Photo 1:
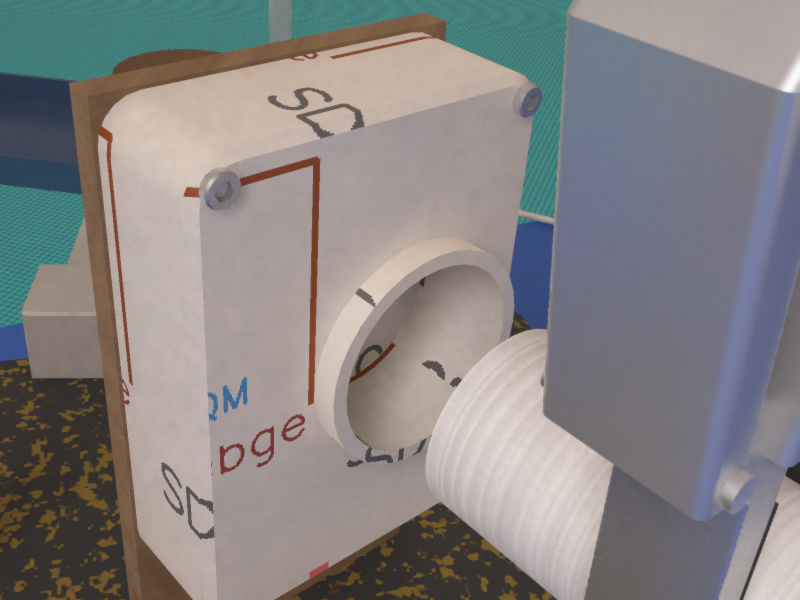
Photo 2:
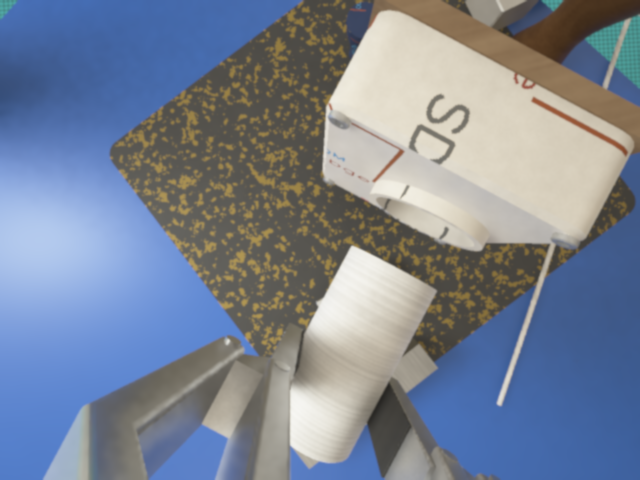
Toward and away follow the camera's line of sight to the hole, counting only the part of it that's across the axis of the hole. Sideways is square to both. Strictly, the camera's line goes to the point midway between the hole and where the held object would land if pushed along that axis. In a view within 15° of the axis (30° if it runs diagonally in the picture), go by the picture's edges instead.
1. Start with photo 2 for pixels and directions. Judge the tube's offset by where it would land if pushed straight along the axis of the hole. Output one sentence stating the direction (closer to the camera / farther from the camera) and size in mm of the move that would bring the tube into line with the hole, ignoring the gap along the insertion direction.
Move it 1.1 mm farther from the camera.
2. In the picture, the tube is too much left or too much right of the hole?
Too much left
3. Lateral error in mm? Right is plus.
-2.0 mm
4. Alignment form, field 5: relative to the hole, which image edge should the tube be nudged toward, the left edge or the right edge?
Right edge
